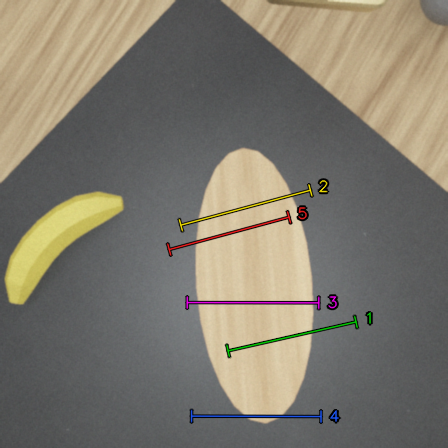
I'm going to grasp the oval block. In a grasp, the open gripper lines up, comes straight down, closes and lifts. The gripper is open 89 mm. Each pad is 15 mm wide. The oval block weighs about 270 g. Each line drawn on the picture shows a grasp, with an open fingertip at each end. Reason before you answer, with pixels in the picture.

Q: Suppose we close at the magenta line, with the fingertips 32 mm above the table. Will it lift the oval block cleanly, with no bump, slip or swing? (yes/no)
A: Open fingertips: (187, 302) and (318, 302)
Way in: clear.
The fingers overlap it by 9 mm from their tips.
Width at the pads: 75 mm
Once gripped, the pads press on it head-on.
Weight: about 270 g
Center of mass: (252, 282), 14 mm horizontally from the middle of where it's gripped
The pads can hold that.
Answer: yes
